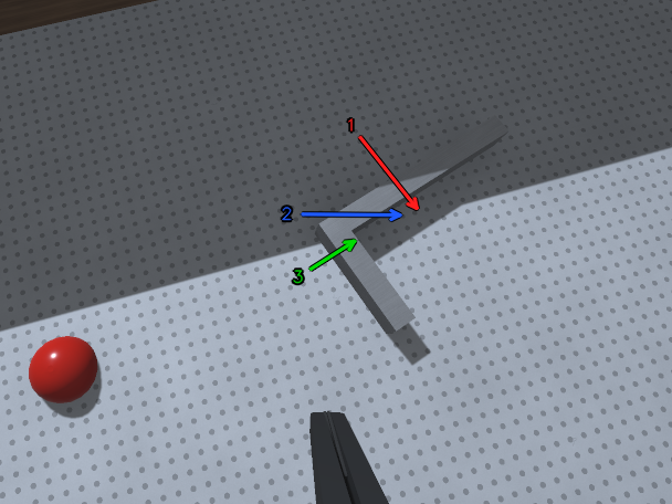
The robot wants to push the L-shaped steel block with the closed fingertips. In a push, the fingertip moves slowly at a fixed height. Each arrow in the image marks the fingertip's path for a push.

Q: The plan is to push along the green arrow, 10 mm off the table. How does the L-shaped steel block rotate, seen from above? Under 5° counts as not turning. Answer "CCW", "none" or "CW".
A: none
